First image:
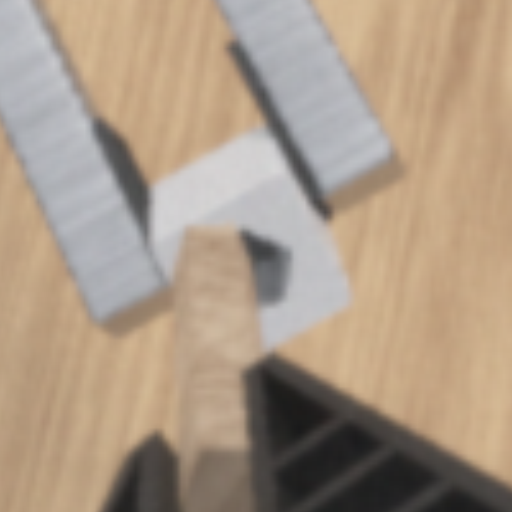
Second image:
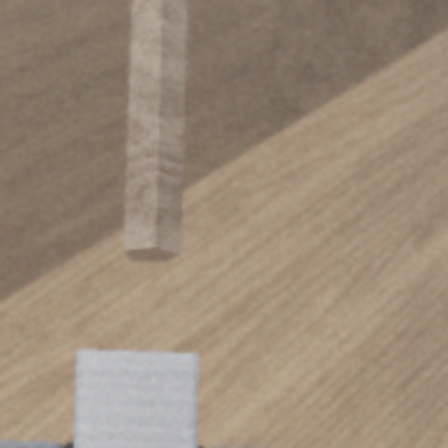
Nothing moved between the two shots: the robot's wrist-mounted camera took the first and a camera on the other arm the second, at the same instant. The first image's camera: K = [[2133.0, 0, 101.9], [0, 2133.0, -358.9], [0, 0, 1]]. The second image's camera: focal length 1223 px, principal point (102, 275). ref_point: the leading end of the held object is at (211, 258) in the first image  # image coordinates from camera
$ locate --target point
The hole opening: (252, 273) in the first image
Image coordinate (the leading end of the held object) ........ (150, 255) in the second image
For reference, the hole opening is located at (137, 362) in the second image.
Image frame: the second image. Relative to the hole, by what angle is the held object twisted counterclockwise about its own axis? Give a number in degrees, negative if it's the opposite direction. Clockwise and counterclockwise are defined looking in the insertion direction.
25.5
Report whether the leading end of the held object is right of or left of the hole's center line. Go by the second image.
right
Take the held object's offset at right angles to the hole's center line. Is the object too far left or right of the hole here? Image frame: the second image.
right
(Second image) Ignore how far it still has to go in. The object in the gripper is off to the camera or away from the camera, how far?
To the camera, 7.1 mm.
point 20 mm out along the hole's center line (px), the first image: (263, 334)
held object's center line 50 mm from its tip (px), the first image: (229, 442)
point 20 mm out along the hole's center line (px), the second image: (141, 225)
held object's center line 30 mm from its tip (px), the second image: (157, 52)
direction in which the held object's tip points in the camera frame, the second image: [-0.04, 0.97, -0.25]
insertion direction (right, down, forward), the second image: [-0.03, 0.97, -0.26]
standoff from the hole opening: 13.6 mm
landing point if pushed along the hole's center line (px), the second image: (148, 353)
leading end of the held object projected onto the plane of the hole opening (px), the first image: (207, 221)
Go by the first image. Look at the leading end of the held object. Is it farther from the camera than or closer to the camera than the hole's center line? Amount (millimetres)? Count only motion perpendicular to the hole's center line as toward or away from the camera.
closer, 6.1 mm
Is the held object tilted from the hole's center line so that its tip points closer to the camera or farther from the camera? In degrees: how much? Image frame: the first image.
farther, 0.3°
